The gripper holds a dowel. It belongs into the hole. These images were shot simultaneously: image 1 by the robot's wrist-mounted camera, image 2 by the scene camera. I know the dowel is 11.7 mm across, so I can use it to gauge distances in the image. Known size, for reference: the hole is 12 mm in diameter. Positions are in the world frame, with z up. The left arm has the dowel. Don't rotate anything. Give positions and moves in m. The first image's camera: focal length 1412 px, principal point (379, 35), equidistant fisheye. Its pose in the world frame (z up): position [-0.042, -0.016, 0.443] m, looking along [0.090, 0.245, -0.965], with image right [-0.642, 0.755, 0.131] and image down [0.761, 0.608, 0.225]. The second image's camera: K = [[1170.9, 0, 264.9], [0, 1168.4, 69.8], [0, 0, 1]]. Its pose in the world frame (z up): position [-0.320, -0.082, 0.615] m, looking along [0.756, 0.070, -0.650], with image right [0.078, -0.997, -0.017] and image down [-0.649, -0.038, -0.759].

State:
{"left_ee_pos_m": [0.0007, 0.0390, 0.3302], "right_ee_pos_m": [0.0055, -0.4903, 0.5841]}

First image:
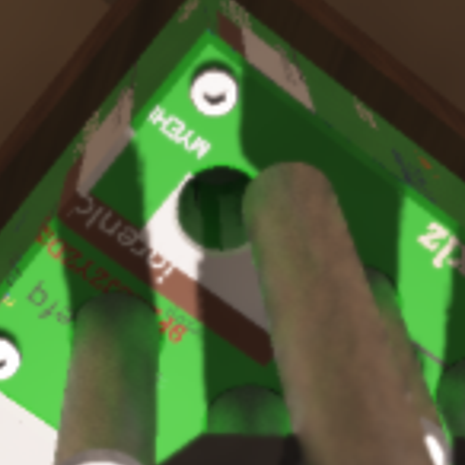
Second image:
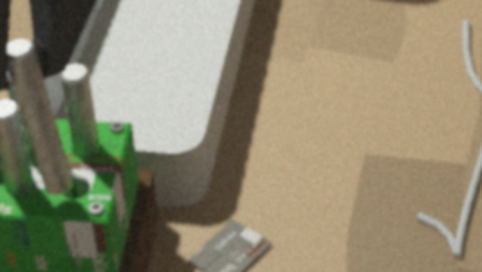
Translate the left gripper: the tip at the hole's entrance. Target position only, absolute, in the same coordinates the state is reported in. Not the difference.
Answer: [0.0092, 0.0354, 0.3214]

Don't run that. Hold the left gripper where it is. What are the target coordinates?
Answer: [0.0007, 0.0390, 0.3302]
